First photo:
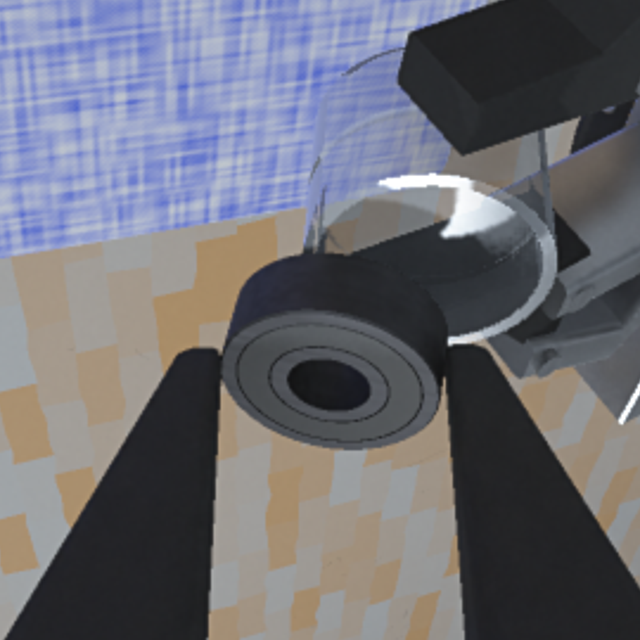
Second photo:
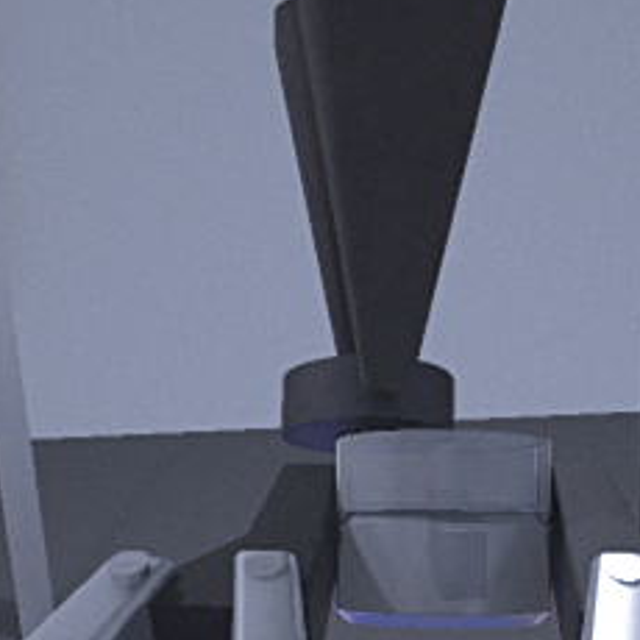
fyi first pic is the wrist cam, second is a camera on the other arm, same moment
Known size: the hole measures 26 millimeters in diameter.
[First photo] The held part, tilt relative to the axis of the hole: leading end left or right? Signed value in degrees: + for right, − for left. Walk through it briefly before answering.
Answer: Leading end at x=341, y=326
10 mm back along its center line: x=327, y=394
If it were straight, that would be at x=336, y=395
The difference has a component of 9.7 px left
At about 8.86 px/mm, that's 9.7 / 8.86 = 1.1 mm
Its tail end leans asin(1.1 / 10) = 6° that way, so its leading end points right
So: 6

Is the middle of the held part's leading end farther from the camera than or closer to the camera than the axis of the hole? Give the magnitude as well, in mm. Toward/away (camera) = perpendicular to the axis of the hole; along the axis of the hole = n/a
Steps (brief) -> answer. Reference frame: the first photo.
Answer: The first photo: leading end at x=341, y=326, hole at x=428, y=266
The second photo: leading end at x=368, y=437, hole at x=443, y=442
Let g be the gap along the axis, d the offset away from the first photo's camera, and s the offset to the right in the first photo
s ≈ -10.0 mm
In the first photo it looks 7.1 mm out along the axis: 0.74 g + 0.67 d + 0.03 s = 7.1
In the second photo it looks -11.0 mm across the axis (right is positive): -0.98 d + 0.17 s = -11.0
Solving: g = 1.4 mm, d = 9.5 mm
So: farther, 9.5 mm
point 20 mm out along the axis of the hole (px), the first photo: x=429, y=411
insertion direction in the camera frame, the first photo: [0.04, -0.69, 0.73]
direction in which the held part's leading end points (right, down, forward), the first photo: [0.15, -0.68, 0.72]
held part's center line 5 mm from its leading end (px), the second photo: x=368, y=404
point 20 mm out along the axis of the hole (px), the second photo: x=444, y=299
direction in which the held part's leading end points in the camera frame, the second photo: [0.00, 0.98, -0.21]
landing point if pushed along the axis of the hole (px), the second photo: x=368, y=447
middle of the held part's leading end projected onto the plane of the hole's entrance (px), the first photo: x=341, y=316
